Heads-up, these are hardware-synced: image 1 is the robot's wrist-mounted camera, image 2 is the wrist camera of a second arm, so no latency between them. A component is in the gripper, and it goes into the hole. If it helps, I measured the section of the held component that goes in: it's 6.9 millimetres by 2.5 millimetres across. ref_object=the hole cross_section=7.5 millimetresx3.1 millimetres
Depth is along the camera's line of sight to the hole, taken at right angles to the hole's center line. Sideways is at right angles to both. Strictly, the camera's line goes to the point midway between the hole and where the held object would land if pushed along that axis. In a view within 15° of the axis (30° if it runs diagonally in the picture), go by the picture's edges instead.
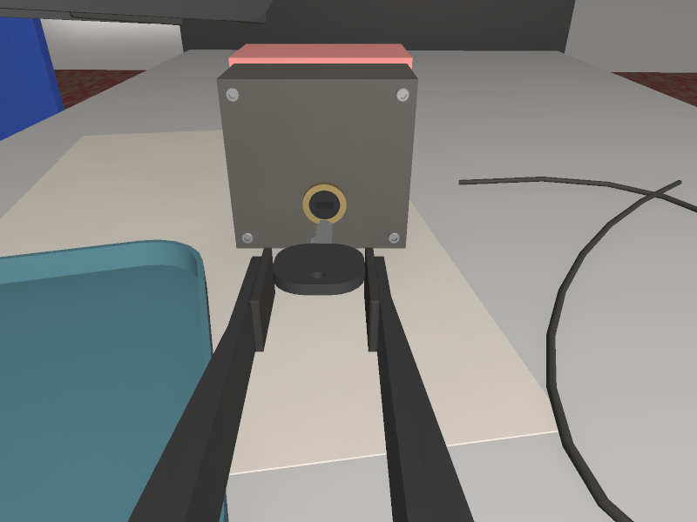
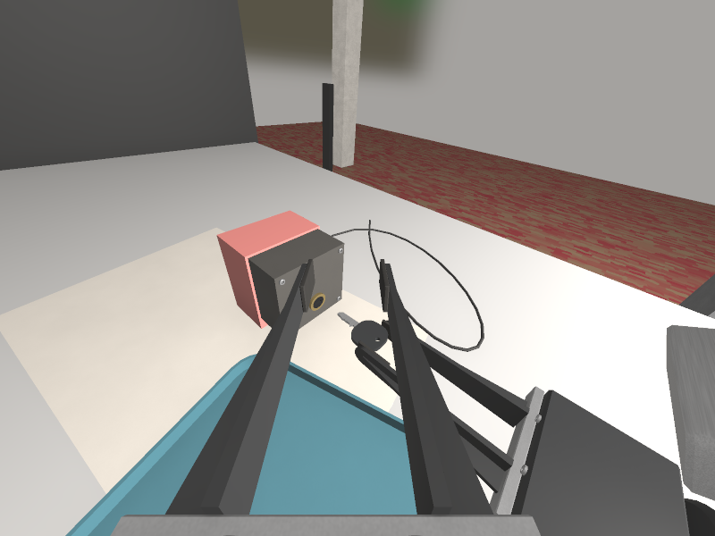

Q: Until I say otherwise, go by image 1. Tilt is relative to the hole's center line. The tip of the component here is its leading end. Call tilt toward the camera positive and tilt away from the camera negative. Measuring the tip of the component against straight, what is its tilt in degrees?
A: -3.3°
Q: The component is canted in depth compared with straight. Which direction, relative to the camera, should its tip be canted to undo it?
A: Toward the camera
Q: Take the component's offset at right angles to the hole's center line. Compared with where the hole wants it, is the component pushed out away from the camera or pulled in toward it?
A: Pulled in
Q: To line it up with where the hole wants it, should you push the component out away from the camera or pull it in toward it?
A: Push out
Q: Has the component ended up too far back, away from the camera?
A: No
